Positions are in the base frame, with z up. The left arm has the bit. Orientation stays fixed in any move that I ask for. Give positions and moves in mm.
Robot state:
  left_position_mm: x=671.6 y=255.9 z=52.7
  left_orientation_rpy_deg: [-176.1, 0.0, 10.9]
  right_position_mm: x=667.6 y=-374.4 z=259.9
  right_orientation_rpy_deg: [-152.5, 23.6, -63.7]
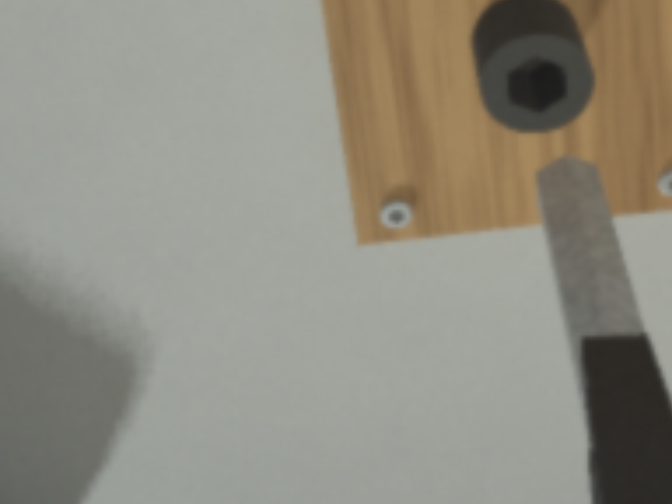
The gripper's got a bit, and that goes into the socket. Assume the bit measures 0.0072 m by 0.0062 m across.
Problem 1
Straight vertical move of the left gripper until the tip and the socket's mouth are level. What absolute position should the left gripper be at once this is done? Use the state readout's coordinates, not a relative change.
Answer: x=671.6 y=255.9 z=39.8
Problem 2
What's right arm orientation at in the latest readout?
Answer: [-152.5, 23.6, -63.7]
